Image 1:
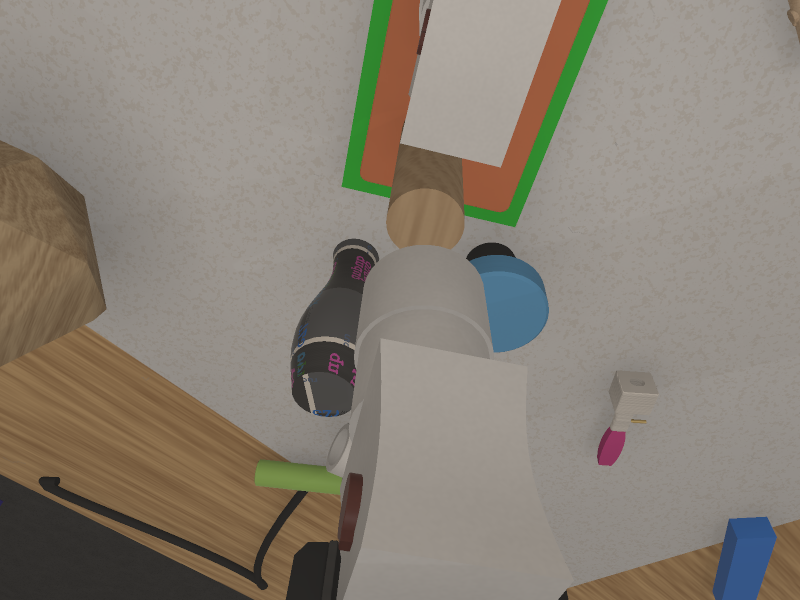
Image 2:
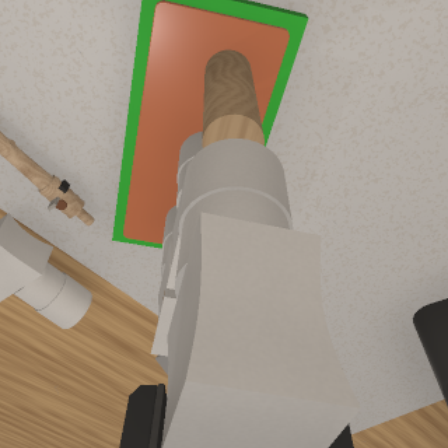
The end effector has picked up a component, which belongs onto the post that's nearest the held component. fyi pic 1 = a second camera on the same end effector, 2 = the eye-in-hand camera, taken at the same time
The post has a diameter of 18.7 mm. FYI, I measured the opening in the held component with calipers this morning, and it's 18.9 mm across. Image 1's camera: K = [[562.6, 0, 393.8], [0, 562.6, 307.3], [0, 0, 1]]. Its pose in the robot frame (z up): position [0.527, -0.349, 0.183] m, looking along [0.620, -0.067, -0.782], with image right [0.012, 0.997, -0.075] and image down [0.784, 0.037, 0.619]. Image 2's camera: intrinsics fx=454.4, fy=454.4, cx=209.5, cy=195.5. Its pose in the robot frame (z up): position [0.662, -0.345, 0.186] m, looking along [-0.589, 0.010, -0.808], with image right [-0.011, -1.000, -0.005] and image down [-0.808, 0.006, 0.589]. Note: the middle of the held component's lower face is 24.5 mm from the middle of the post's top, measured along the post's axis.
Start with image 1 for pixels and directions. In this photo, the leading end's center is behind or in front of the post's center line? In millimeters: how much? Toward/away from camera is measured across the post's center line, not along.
Behind, 2.8 mm

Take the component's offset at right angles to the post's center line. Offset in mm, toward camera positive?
-2.8 mm

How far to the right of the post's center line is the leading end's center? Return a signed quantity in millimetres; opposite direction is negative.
0.6

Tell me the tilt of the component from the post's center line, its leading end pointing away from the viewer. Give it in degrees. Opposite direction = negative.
1

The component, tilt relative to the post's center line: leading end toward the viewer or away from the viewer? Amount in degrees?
Away, 1°

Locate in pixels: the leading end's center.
[423, 296]

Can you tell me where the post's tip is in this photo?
[425, 224]

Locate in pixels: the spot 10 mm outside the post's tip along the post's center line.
[423, 246]

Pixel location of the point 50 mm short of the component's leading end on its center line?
[423, 512]

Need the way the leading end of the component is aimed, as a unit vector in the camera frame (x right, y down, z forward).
[0.04, -0.60, 0.80]

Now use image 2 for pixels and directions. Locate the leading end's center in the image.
[235, 180]

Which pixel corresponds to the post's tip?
[233, 142]

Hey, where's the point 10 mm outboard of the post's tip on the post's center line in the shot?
[234, 160]

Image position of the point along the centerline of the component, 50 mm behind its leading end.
[236, 355]

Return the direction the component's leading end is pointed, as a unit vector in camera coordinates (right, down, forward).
[0.04, -0.60, 0.80]

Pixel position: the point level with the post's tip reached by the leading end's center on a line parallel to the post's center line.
[231, 134]

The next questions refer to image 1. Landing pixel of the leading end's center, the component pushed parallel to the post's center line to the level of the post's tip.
[427, 234]
